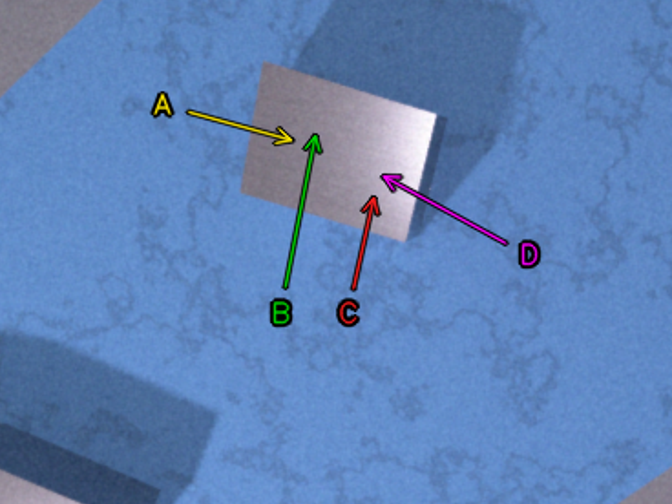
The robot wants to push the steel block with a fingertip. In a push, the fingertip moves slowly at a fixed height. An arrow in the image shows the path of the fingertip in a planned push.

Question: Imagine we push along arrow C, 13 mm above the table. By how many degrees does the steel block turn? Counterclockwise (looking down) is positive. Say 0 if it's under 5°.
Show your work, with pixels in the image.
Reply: The push goes from (353, 288) to (373, 197).
In the image, it goes mostly up.
The center of mass is at (346, 154).
The push's line passes right of the center of mass.
Pushing up, right of the center of mass, turns it counterclockwise.
Answer: 20
